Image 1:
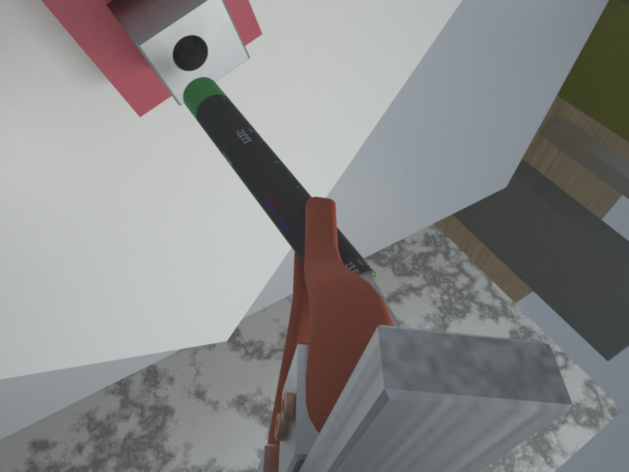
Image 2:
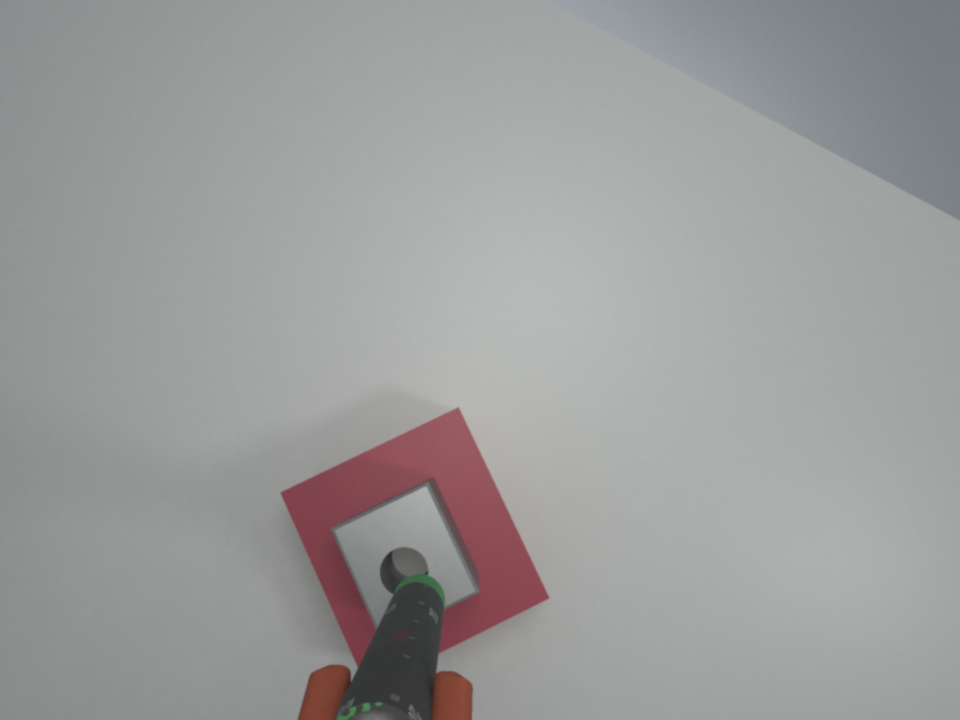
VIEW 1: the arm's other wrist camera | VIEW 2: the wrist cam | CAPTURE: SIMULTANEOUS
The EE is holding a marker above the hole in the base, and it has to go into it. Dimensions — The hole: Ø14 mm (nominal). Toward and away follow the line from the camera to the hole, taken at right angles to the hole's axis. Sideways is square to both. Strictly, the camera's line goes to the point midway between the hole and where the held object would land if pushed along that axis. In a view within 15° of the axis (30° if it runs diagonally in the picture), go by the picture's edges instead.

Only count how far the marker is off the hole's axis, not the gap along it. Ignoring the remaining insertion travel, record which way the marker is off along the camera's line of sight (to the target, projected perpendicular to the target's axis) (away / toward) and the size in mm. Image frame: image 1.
Away, 2.5 mm
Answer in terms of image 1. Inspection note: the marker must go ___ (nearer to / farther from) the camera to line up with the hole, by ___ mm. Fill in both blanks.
Nearer to, 2.5 mm
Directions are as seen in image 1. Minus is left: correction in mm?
6.6 mm
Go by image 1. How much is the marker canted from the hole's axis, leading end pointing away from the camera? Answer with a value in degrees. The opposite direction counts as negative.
-1
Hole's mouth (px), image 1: (190, 53)
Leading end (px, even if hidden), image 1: (199, 93)
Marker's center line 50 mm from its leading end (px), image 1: (268, 179)
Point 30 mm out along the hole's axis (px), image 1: (226, 95)
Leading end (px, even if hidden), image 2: (419, 599)
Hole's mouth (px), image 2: (404, 571)
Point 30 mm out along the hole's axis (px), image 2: (392, 593)
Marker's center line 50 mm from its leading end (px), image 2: (403, 654)
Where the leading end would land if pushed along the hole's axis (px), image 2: (423, 586)
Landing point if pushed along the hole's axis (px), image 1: (181, 69)
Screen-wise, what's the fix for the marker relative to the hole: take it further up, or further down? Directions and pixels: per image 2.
Take it further up on the screen.
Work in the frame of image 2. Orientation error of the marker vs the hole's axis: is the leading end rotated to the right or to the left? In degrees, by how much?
Left, 1 degree
